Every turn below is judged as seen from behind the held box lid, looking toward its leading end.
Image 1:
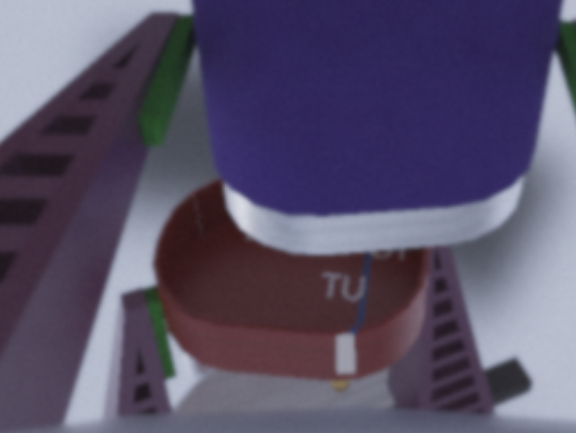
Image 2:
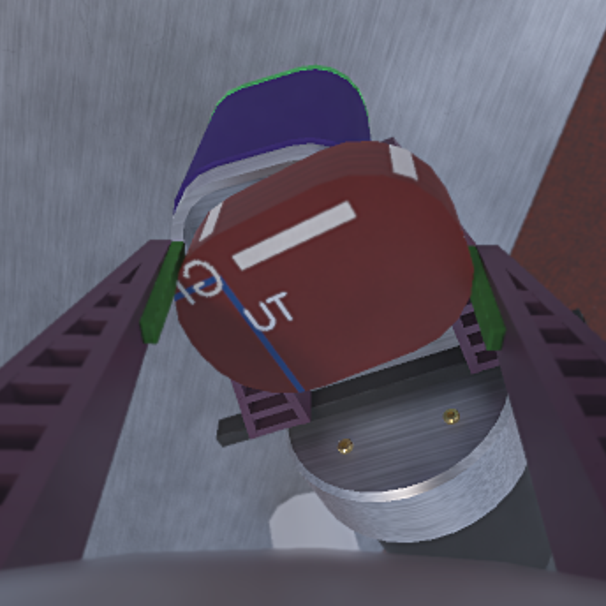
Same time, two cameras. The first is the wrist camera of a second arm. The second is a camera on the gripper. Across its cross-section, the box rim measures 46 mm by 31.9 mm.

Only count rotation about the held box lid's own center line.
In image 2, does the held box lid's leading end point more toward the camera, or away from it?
away
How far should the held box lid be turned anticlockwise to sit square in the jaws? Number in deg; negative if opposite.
-29
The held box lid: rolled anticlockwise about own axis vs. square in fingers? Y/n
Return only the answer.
yes
